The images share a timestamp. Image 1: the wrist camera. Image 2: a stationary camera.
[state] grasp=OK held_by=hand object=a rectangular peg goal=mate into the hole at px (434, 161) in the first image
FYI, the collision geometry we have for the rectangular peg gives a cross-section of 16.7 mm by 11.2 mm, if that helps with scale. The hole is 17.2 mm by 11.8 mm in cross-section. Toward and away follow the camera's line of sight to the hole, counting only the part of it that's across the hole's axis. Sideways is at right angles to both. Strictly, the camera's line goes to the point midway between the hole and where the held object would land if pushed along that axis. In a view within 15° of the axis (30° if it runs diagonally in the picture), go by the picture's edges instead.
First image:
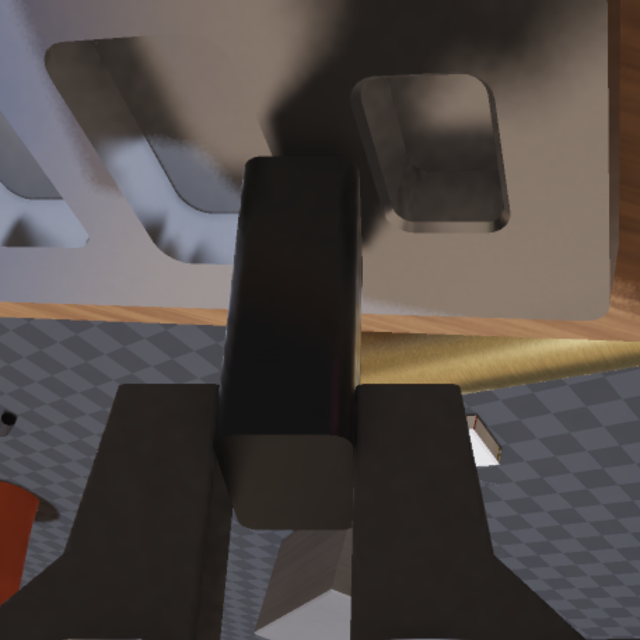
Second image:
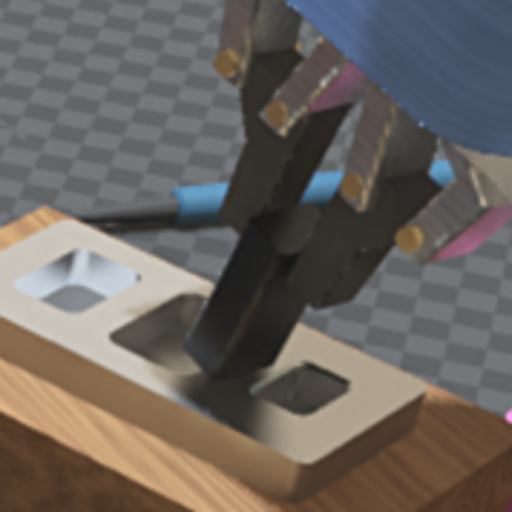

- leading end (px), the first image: (307, 222)
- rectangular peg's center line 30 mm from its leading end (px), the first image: (292, 472)
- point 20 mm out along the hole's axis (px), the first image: (387, 328)
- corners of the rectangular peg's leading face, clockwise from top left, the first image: (241, 156), (358, 156), (363, 278), (263, 278)
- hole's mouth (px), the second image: (302, 387)
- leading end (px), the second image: (228, 355)
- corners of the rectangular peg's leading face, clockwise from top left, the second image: (178, 345), (242, 327), (278, 365), (214, 383)
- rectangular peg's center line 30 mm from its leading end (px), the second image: (294, 234)
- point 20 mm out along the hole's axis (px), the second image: (327, 297)
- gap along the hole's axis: 2.7 mm
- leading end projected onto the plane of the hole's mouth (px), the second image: (225, 367)
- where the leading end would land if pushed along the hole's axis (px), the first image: (313, 202)
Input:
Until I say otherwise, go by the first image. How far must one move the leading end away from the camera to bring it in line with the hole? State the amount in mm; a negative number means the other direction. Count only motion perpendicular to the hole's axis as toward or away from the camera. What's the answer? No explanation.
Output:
-11.0
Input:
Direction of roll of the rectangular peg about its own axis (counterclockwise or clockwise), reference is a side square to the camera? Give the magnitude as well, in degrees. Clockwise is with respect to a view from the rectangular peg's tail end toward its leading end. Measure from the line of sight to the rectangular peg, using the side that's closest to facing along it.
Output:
counterclockwise, 7.2 degrees
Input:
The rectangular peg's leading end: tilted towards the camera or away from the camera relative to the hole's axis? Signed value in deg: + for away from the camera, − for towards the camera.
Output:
5.9
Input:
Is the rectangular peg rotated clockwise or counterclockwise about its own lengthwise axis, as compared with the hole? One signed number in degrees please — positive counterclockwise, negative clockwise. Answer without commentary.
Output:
-12.9
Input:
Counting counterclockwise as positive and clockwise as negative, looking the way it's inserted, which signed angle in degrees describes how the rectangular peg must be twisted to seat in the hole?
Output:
12.9°
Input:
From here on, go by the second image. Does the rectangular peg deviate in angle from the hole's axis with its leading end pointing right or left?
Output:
left
